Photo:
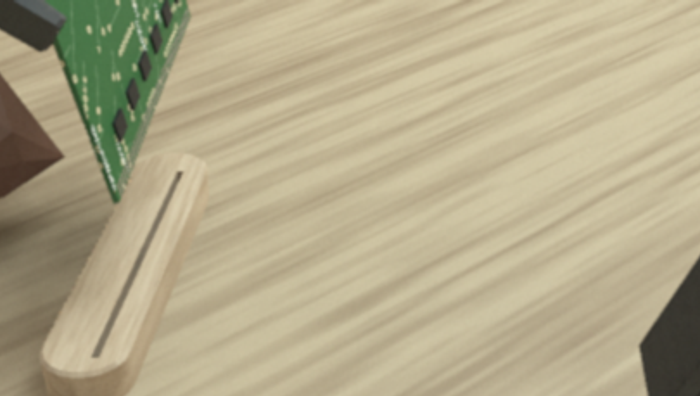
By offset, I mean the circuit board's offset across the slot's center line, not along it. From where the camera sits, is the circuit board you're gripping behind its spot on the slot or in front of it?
Behind
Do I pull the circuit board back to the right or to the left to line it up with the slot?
left
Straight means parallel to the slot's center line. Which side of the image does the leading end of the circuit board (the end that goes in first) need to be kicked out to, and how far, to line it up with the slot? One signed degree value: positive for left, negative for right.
10°
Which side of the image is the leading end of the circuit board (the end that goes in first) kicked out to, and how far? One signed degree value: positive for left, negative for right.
-10°
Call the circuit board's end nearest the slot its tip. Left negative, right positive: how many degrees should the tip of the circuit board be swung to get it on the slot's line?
-10°
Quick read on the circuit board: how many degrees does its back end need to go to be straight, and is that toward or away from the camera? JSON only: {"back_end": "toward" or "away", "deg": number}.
{"back_end": "away", "deg": 5}
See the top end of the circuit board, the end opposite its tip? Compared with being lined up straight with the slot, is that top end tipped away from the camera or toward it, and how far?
Toward the camera, 5 degrees.
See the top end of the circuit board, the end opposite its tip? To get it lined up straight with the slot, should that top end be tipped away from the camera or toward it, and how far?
Away from the camera, 5 degrees.
